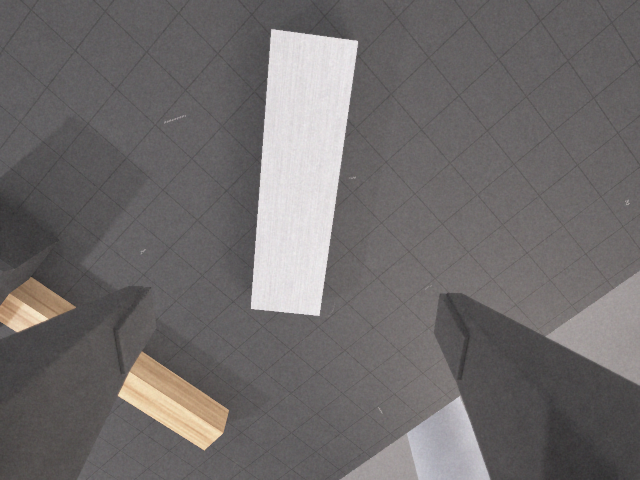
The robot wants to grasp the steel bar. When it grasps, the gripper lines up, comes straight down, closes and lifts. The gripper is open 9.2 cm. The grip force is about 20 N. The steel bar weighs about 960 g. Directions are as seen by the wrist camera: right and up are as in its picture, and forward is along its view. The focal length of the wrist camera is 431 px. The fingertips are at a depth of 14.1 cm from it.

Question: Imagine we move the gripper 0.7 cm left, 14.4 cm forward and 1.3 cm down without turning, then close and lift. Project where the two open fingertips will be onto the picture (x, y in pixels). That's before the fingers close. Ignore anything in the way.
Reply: (227, 293) and (366, 296)

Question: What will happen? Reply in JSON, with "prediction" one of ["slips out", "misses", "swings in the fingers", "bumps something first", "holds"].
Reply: {"prediction": "swings in the fingers"}

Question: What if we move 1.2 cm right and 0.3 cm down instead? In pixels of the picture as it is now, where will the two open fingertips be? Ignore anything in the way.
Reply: (191, 316) and (473, 322)

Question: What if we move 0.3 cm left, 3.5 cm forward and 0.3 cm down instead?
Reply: (179, 302) and (405, 307)

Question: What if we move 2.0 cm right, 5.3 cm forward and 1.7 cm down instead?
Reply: (243, 325) and (448, 329)

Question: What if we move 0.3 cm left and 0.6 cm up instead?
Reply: (145, 289) and (427, 295)

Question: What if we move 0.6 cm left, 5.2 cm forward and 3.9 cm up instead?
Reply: (186, 201) and (392, 206)

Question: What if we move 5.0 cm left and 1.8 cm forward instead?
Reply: (37, 299) and (288, 304)

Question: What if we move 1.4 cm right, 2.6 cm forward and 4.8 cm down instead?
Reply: (217, 423) and (455, 426)
